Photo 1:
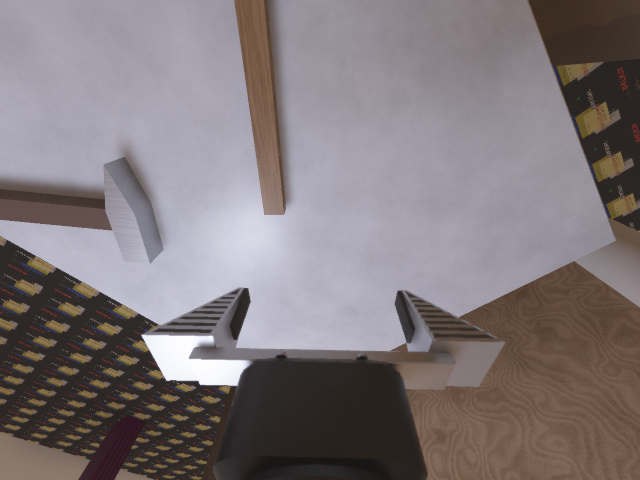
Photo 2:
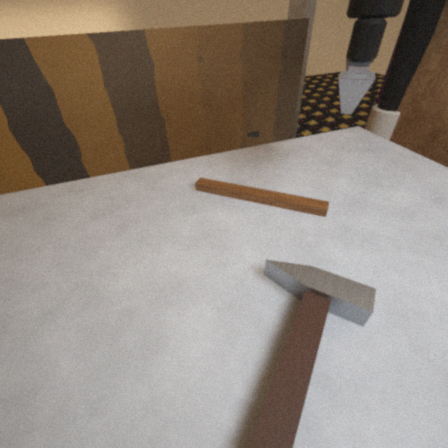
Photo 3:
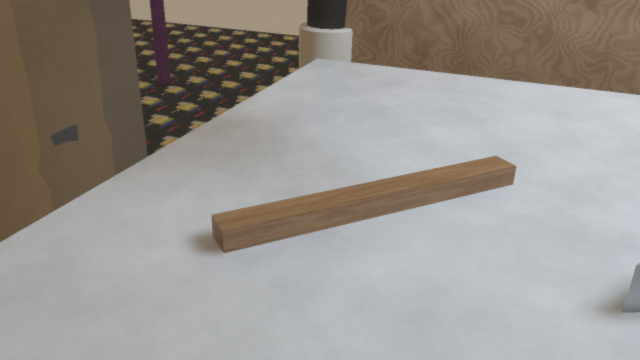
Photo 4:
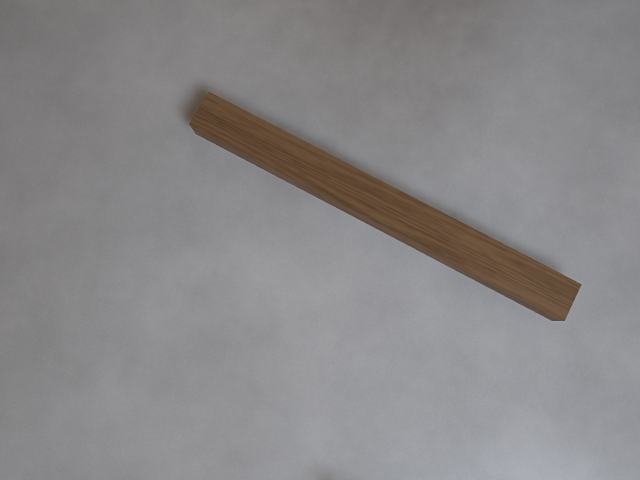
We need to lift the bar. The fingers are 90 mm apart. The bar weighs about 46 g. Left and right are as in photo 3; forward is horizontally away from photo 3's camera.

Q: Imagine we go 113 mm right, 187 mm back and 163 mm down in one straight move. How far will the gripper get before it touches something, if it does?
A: About 201 mm
